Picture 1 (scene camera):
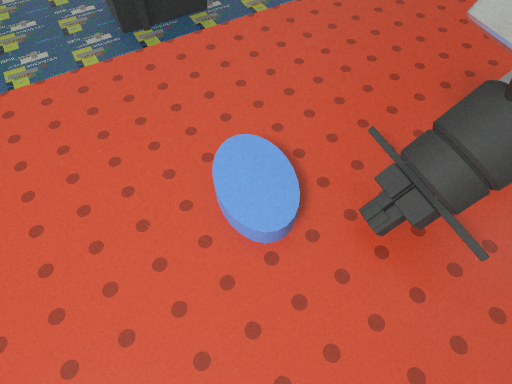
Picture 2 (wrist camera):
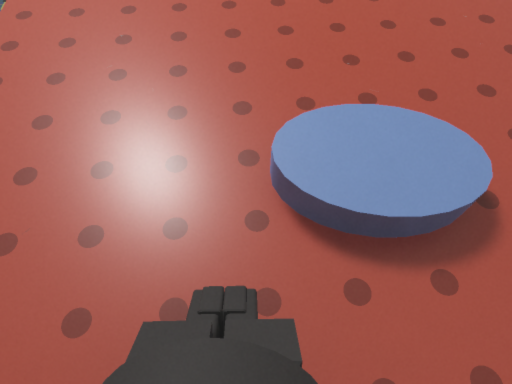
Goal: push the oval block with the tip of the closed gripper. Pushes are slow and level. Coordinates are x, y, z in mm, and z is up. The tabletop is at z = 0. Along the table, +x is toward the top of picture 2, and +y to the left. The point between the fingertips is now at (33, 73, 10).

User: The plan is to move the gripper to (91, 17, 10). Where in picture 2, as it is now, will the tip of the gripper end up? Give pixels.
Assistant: (347, 189)

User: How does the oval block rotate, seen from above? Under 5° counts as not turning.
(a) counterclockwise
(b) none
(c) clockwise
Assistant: b
